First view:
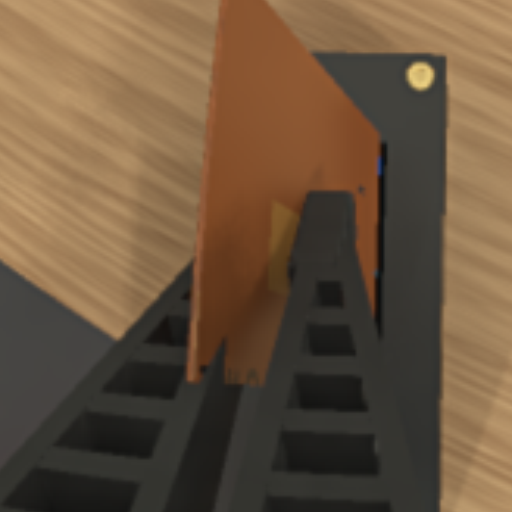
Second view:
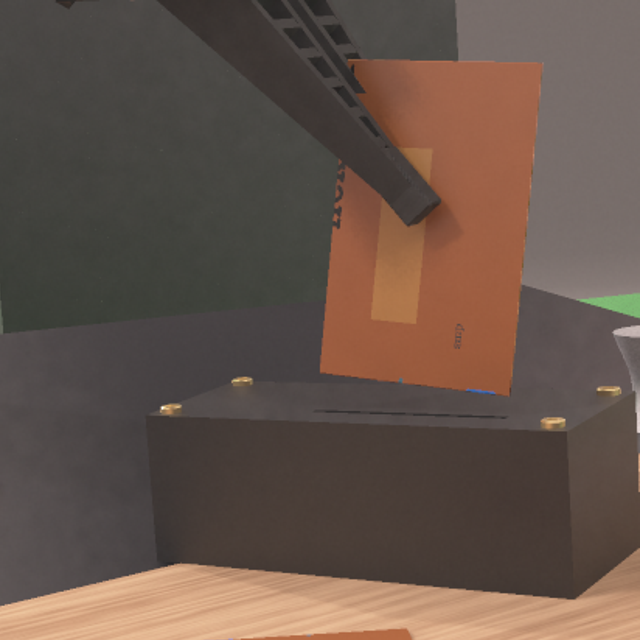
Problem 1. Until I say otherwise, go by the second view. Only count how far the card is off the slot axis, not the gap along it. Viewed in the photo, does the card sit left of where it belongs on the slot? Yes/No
No

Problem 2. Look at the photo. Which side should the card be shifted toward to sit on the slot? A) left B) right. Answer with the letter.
A

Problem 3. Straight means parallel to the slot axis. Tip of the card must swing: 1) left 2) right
2

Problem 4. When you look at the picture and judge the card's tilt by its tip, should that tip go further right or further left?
The tip should go further right.

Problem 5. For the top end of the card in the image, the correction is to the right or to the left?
left

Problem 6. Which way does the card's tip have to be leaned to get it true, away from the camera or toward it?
Away
